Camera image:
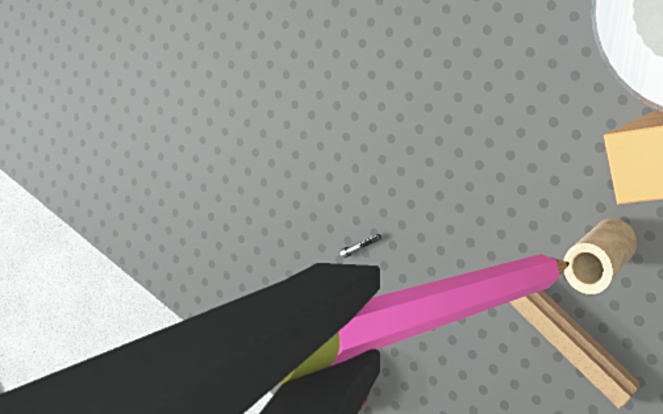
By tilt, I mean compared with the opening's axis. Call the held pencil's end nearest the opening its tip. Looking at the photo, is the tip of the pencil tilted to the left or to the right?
To the right.
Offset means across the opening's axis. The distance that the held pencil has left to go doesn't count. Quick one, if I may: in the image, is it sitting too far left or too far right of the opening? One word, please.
left
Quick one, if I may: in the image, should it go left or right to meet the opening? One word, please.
right
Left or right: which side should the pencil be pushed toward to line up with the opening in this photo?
right
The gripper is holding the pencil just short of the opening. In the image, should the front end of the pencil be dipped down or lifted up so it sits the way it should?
up
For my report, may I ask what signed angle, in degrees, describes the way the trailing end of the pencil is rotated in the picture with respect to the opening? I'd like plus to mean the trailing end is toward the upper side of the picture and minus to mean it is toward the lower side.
+8°
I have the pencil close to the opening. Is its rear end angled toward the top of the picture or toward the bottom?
Top
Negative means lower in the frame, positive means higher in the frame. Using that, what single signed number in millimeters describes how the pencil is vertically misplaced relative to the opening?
+5.5 mm
